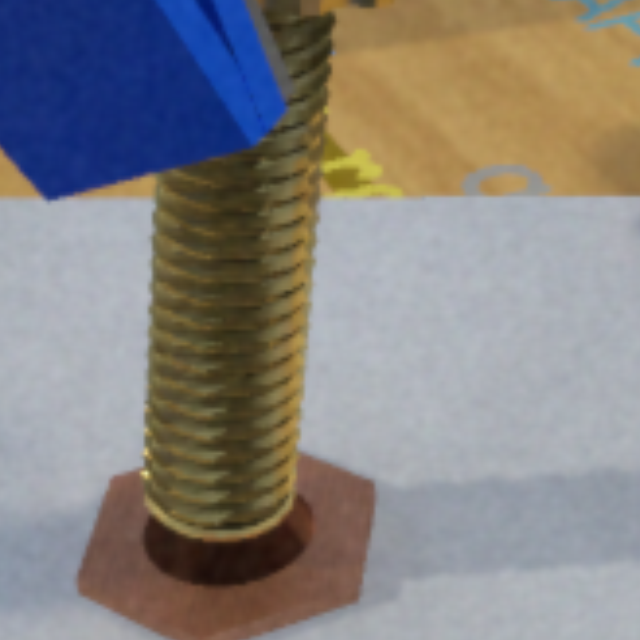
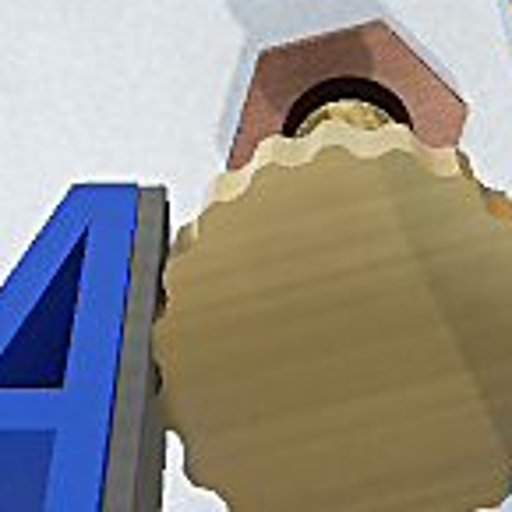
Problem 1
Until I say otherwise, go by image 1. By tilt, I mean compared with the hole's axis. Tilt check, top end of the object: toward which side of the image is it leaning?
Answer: Right
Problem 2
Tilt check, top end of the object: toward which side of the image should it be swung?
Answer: Left
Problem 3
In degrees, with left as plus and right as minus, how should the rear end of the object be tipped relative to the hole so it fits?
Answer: +8.9°
